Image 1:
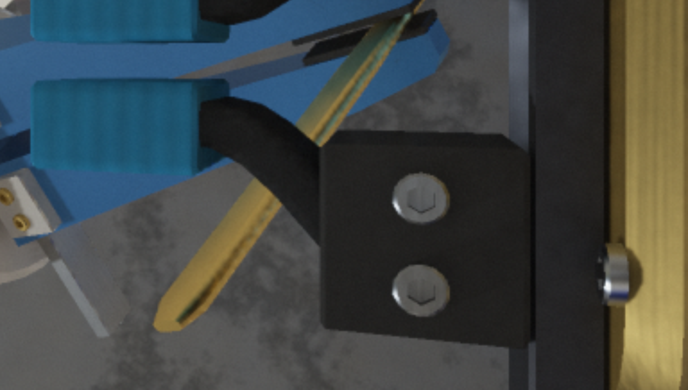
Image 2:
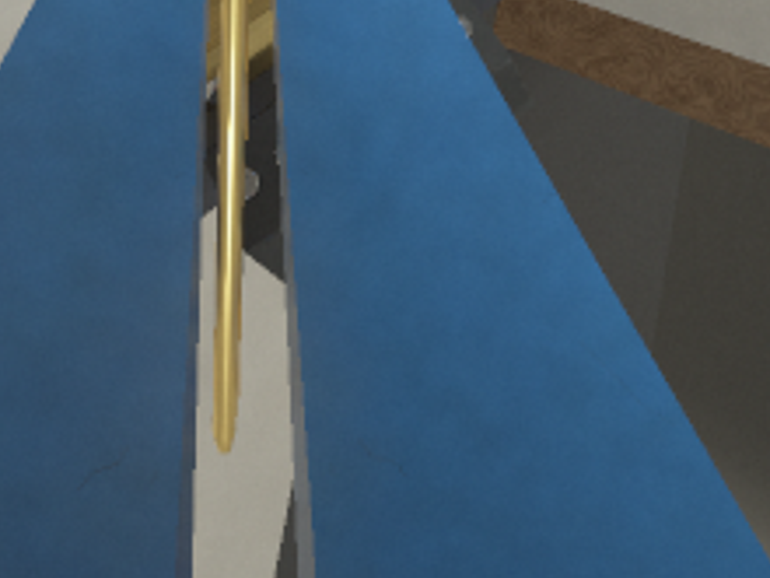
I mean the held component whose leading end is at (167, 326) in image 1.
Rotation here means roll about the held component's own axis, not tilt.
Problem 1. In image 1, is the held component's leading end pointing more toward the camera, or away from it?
toward

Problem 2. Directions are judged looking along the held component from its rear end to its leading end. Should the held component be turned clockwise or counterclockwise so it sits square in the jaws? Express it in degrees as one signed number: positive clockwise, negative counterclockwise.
-5

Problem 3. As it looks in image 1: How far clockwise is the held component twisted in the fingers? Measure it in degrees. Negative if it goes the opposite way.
-5
